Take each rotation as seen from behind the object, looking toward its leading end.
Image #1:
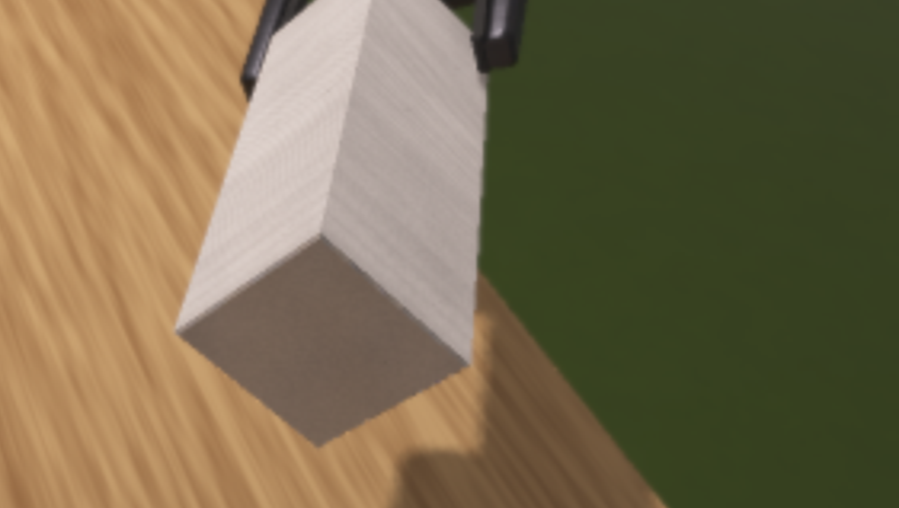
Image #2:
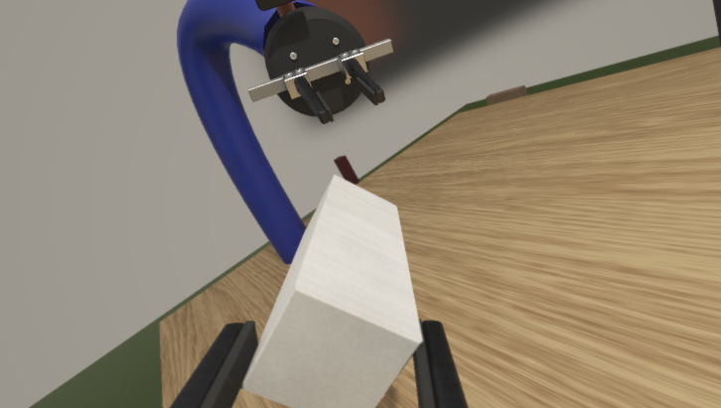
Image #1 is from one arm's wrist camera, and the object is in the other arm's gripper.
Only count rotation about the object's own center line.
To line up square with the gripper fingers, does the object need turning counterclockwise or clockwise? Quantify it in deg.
Counterclockwise, 29°
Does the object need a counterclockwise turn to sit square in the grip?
Yes
